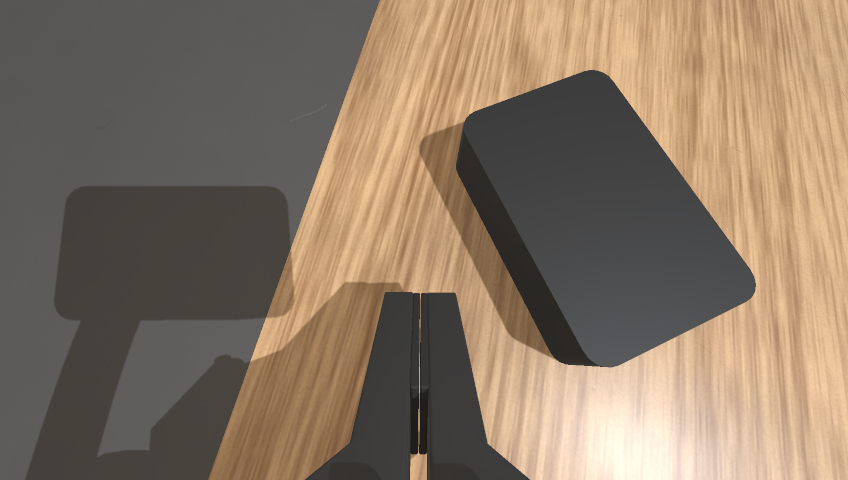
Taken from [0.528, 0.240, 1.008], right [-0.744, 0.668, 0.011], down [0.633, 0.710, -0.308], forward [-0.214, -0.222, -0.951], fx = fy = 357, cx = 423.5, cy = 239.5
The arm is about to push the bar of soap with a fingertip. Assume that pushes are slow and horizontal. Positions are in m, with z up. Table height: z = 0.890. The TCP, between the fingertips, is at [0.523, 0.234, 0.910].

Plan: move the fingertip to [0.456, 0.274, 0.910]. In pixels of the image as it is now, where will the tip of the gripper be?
[691, 270]

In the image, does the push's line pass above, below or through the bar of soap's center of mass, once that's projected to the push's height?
Below it

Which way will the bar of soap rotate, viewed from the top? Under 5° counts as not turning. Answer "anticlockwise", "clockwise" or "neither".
anticlockwise
